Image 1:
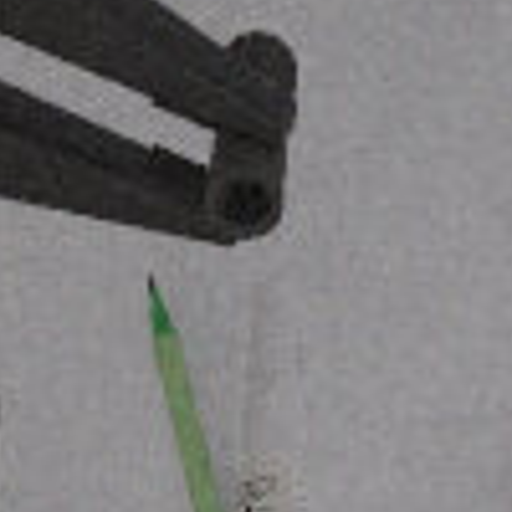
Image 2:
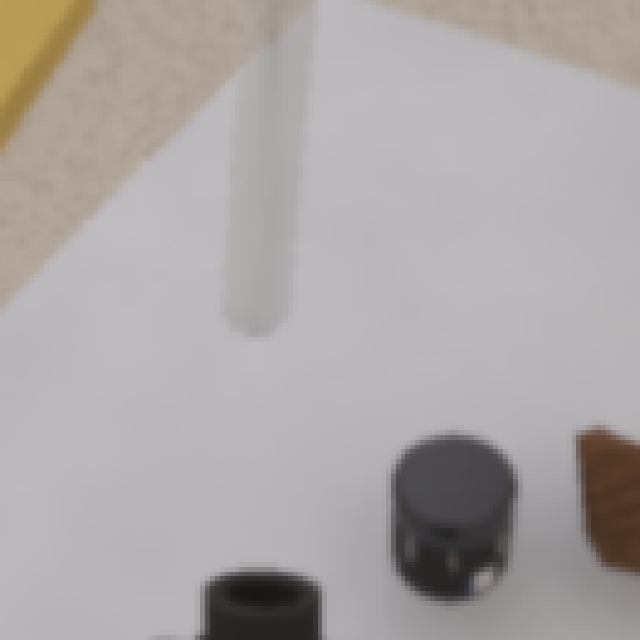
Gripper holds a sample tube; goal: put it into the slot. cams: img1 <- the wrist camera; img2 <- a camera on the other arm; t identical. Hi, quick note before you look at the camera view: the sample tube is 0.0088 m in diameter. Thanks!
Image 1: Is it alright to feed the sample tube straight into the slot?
No. Swing the sample tube's rear end 3° toward the viewer, pivoting on its leading end. Move the sample tube 6.5 mm to the left and 0.5 mm away from the viewer. Then push it straight in.
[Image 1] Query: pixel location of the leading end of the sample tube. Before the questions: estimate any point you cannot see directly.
(275, 290)
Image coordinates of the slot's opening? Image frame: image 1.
(244, 205)
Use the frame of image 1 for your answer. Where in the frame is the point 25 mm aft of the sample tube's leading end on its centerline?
(271, 383)
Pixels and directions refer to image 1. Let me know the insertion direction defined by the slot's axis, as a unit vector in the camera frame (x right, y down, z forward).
[0.00, -0.46, 0.89]
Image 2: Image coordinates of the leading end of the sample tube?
(253, 336)
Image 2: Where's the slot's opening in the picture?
(263, 589)
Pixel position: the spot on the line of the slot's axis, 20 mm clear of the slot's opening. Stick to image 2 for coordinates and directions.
(268, 433)
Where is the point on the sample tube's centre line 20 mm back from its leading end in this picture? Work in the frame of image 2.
(266, 172)
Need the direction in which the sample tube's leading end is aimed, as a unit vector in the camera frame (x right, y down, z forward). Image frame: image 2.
[-0.08, 0.99, 0.14]
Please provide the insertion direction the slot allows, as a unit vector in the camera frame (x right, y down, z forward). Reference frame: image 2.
[-0.03, 0.99, 0.16]
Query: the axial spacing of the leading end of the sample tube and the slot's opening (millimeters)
30.5
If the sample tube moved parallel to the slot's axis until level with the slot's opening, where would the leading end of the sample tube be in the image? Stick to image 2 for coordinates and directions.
(246, 571)
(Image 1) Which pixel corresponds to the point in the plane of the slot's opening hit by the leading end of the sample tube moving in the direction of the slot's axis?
(279, 205)
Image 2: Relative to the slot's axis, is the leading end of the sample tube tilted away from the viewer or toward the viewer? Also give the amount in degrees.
1° toward
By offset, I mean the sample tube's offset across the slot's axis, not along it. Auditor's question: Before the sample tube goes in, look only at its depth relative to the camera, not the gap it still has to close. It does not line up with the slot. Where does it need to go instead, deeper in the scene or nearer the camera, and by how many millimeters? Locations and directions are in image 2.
Nearer the camera, 6.1 mm
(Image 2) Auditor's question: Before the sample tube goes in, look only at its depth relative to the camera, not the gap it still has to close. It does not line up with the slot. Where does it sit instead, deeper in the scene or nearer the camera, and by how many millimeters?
Deeper in the scene, 6.1 mm
